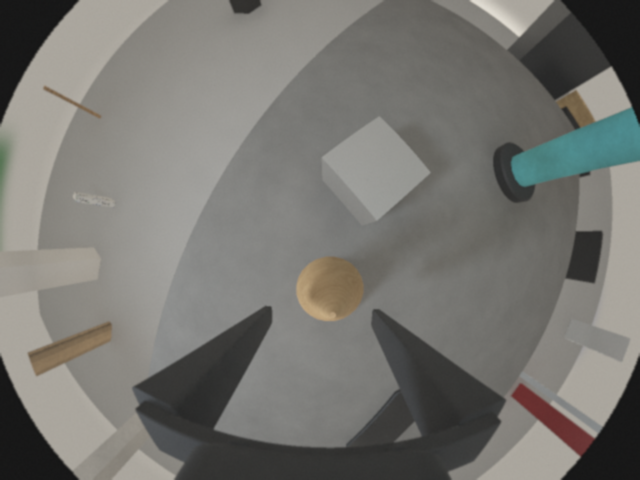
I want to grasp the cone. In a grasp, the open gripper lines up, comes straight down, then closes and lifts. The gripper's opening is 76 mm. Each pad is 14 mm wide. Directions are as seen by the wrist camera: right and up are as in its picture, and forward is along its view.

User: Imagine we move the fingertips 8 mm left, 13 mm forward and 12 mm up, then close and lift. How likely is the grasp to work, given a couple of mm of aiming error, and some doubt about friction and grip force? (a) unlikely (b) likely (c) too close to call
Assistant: c

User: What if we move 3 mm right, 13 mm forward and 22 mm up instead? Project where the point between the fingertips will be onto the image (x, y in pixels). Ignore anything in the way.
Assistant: [325, 285]

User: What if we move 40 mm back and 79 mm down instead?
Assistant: [322, 427]

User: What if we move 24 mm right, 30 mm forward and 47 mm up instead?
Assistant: [349, 252]

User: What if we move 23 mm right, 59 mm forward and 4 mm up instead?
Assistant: [343, 293]
